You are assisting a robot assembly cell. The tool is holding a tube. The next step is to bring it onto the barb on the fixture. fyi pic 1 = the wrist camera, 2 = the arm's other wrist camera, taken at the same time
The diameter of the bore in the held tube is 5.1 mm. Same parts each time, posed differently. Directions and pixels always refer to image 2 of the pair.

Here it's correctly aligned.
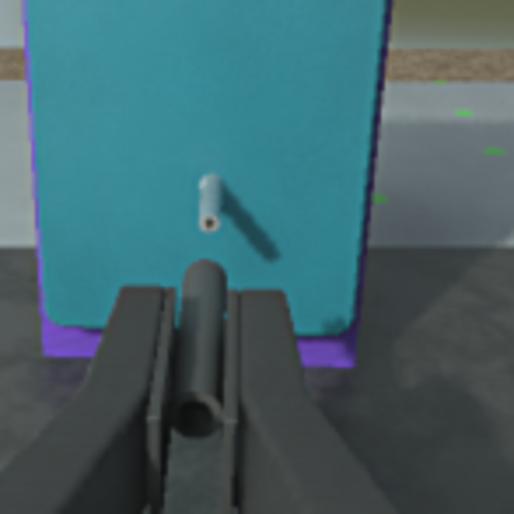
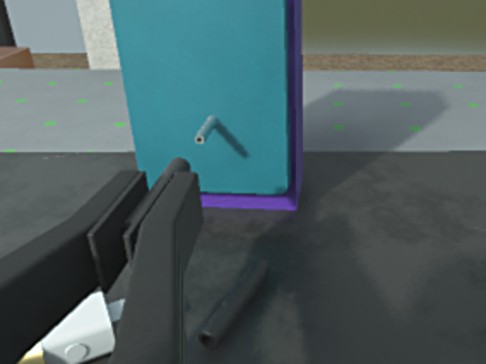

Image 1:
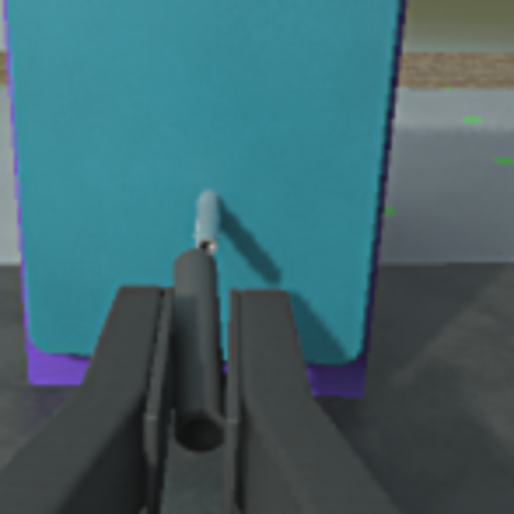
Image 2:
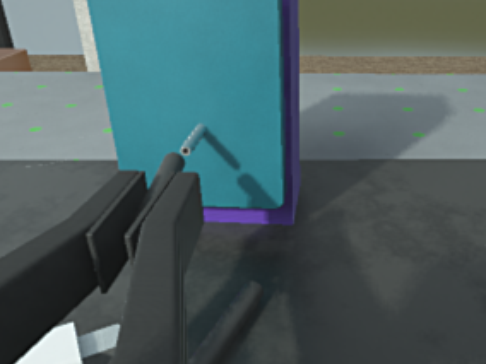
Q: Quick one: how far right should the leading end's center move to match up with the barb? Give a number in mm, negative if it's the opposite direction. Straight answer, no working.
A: +1.7
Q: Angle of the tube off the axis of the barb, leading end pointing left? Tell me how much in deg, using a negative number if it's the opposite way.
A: +3
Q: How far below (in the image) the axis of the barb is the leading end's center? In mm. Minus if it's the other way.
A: +0.7
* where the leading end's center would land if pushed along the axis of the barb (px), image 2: (181, 152)

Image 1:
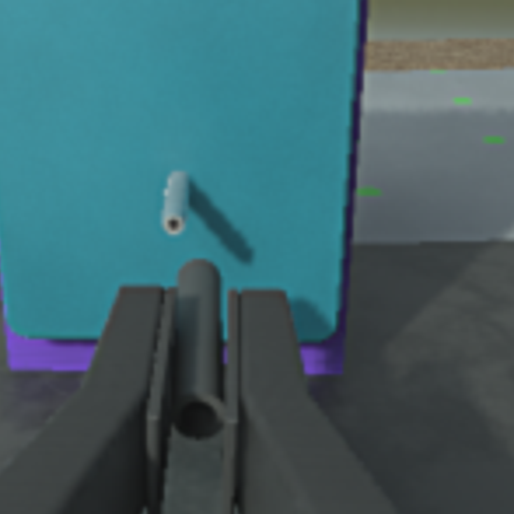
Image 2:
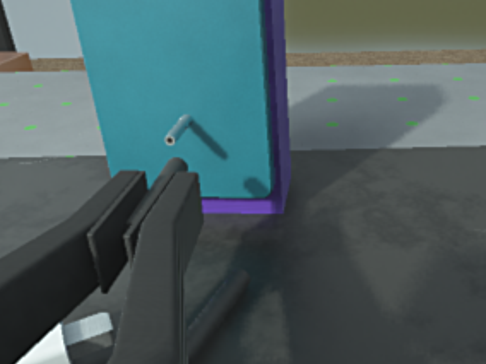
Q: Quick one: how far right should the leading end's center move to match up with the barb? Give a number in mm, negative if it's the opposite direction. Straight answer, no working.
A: -5.2
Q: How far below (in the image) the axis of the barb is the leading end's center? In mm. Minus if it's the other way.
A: +6.1
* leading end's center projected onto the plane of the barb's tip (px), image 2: (185, 156)

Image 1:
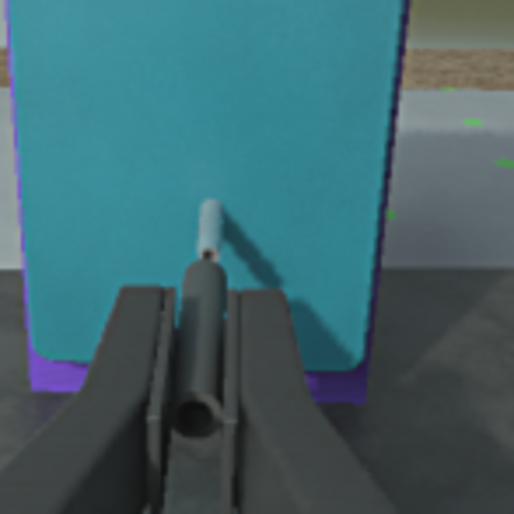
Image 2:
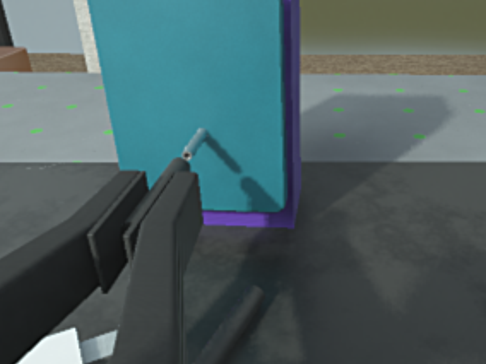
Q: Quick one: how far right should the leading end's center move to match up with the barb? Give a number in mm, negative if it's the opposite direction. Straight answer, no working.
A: +0.4
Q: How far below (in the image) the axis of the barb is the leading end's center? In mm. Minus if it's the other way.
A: +1.3
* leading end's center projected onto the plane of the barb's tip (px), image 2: (186, 158)

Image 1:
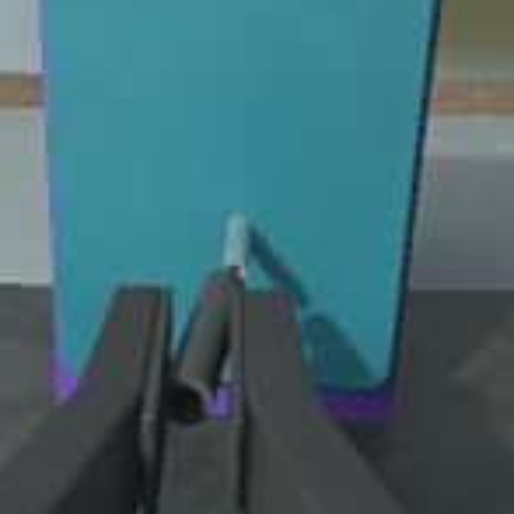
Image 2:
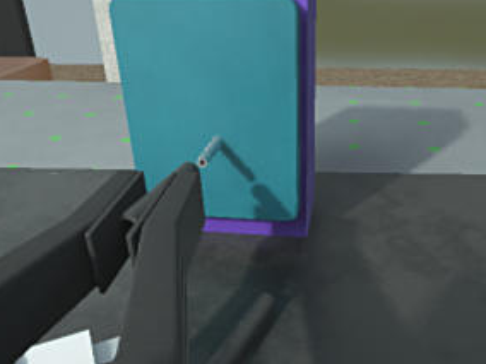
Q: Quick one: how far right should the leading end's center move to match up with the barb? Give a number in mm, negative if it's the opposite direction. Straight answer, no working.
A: +1.8
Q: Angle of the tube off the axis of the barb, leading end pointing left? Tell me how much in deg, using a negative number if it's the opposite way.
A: -4
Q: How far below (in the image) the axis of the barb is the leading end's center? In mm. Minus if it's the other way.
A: -0.2
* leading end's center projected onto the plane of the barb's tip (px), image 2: (197, 162)
